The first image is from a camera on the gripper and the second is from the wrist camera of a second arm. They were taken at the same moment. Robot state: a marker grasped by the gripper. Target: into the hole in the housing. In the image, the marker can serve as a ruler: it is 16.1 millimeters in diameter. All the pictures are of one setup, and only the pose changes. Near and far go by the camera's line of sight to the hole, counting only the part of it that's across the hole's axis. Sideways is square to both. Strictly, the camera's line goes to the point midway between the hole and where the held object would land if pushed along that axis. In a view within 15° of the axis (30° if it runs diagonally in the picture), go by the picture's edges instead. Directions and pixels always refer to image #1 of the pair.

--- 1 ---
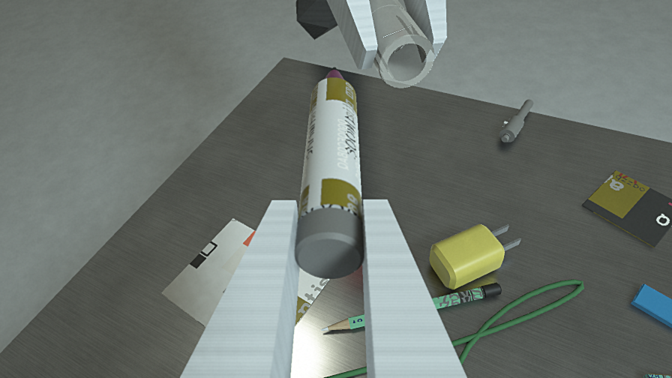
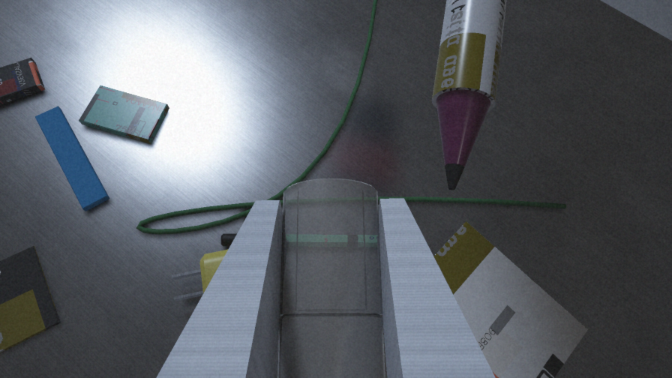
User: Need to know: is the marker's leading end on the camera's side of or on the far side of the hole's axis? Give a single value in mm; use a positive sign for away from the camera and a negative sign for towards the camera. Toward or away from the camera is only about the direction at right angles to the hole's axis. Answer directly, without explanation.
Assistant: -14.5
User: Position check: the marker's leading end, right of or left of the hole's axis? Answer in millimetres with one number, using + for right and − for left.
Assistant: -26.7
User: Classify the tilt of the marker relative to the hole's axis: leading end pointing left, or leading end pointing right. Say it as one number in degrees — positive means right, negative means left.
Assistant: 8
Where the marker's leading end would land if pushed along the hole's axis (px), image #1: [334, 68]
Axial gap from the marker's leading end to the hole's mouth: 0.3 mm

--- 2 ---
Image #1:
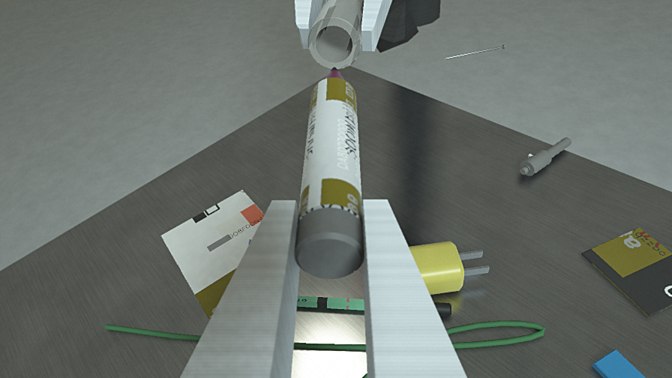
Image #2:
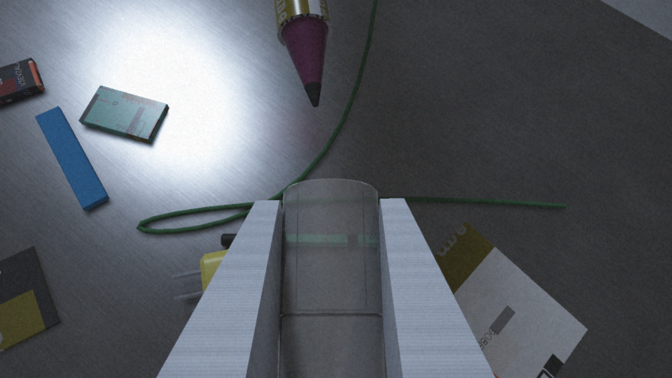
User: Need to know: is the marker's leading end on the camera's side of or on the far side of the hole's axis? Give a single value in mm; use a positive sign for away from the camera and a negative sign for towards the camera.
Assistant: -1.7
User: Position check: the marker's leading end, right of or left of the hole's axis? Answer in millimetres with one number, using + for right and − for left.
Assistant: 3.6
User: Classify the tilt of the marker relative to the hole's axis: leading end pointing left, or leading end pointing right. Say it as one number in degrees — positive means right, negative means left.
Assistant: -7
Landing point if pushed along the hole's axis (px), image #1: [342, 44]
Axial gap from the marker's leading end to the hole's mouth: 25.1 mm

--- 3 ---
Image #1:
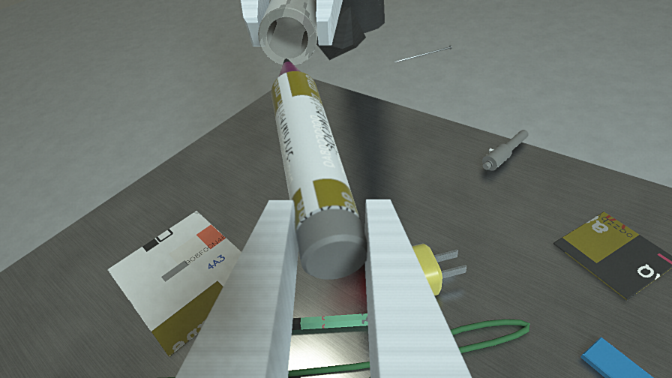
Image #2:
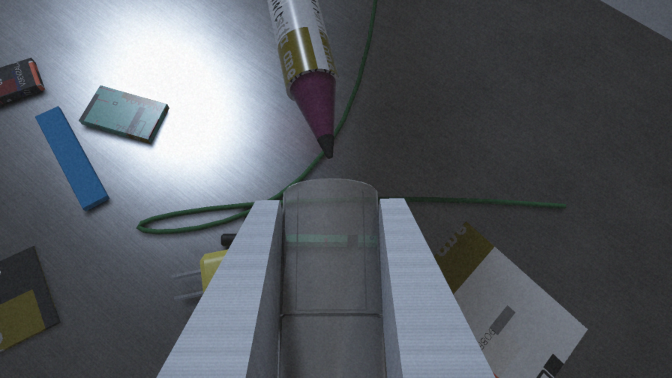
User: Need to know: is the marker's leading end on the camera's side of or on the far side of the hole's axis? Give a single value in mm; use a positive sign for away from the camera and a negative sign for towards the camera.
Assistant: 4.1
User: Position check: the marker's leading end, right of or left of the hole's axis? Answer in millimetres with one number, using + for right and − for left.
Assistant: 1.8
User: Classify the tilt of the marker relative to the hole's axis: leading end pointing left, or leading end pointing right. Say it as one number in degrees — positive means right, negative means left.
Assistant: -13
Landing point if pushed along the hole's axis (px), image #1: [289, 49]
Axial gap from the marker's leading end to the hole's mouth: 11.8 mm

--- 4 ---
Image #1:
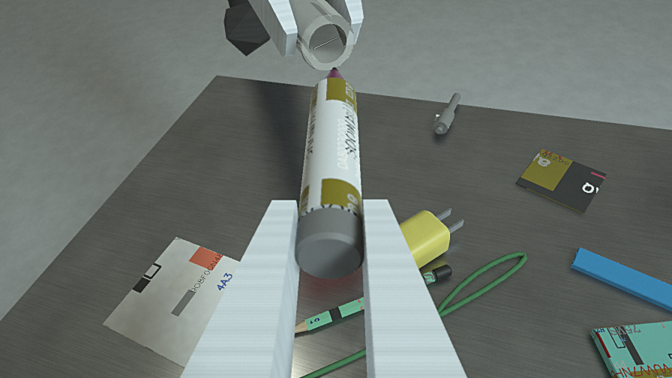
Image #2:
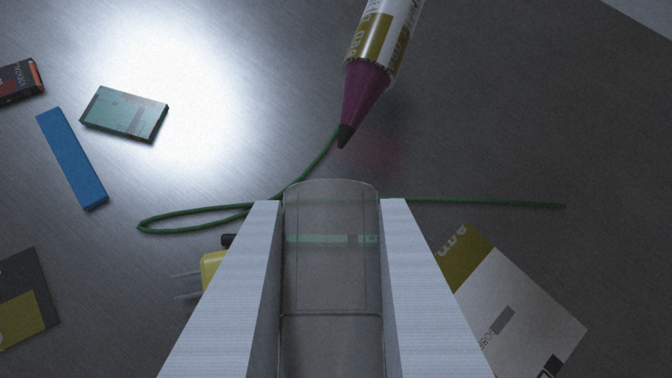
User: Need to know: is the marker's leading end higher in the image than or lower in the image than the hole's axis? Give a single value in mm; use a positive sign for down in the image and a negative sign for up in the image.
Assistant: 4.2
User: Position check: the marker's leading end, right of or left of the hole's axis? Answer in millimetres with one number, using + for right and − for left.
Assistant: -2.4
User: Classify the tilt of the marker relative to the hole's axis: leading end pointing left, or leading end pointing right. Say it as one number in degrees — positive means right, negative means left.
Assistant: 20
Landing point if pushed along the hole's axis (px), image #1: [322, 54]
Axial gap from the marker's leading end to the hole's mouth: 14.5 mm
